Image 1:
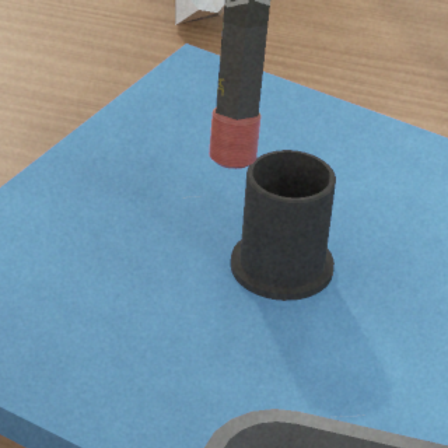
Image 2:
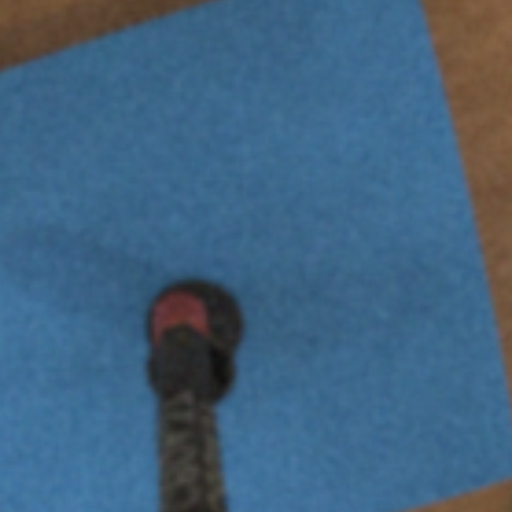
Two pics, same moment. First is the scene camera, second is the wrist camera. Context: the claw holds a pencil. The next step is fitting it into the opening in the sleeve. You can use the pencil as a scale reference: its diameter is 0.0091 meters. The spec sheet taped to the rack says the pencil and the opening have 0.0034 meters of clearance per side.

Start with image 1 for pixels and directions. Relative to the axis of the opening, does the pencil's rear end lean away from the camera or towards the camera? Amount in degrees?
Away, 8°
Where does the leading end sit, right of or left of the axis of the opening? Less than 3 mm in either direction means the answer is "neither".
Left
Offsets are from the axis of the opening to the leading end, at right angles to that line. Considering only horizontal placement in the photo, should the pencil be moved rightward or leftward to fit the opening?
It should be moved rightward.
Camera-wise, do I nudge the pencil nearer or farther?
farther
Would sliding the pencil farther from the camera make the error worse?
No
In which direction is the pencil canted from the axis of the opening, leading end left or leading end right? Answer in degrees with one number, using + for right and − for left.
-1
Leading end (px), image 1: (232, 160)
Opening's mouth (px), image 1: (291, 174)
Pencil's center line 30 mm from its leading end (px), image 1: (246, 9)
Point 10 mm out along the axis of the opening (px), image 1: (295, 133)
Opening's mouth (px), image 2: (191, 373)
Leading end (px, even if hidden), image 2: (179, 312)
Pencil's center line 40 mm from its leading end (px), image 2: (188, 452)
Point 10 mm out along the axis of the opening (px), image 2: (189, 397)
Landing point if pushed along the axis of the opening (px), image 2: (182, 288)
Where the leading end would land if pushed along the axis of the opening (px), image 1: (228, 211)
